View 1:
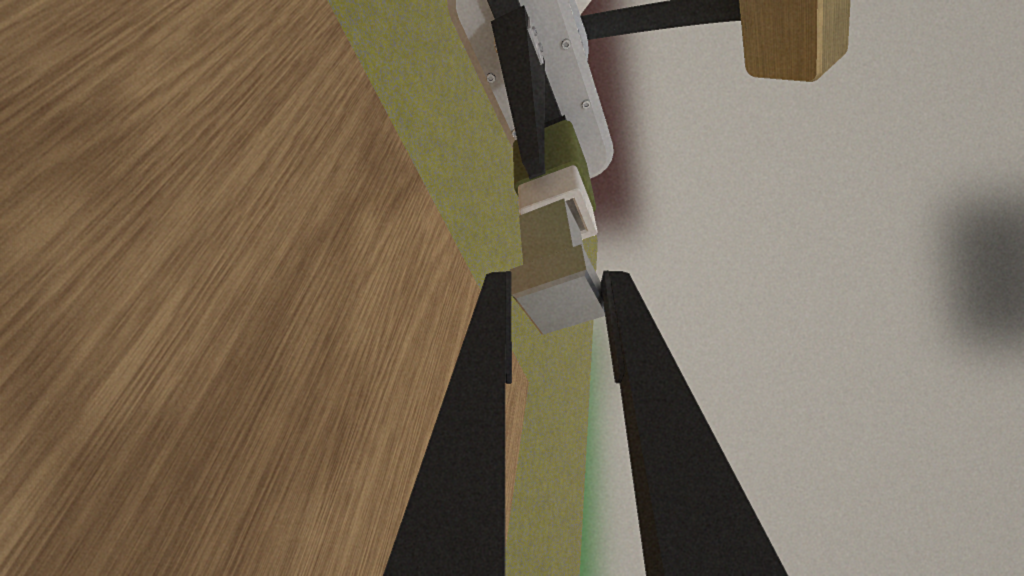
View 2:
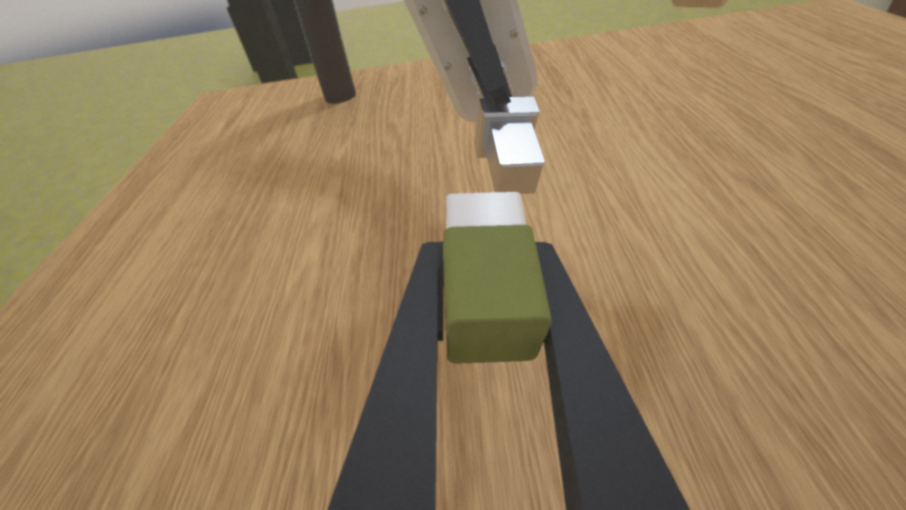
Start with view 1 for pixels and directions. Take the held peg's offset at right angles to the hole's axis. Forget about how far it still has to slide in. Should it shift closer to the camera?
No

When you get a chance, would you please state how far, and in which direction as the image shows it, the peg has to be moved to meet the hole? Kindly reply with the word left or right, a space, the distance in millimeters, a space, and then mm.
right 3.1 mm

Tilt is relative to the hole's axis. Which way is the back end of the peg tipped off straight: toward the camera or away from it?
The back end is tipped away from the camera.

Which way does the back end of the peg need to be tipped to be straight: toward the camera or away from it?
The back end needs to be tipped toward the camera.

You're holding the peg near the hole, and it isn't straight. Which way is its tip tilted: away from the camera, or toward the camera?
toward

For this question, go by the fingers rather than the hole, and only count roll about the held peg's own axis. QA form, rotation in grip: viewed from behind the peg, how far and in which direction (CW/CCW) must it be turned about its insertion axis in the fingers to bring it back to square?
24.9° CW

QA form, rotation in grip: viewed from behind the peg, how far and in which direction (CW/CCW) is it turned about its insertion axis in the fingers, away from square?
24.9° CCW
